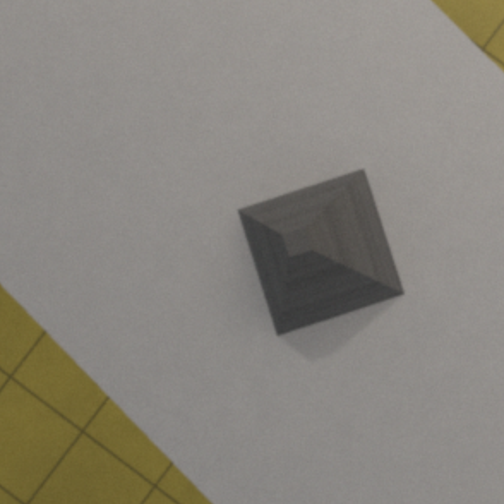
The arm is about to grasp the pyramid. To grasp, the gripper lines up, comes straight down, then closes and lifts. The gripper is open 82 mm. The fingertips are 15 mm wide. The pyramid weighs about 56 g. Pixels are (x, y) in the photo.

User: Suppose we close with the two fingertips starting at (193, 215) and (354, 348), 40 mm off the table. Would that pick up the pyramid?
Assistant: No.
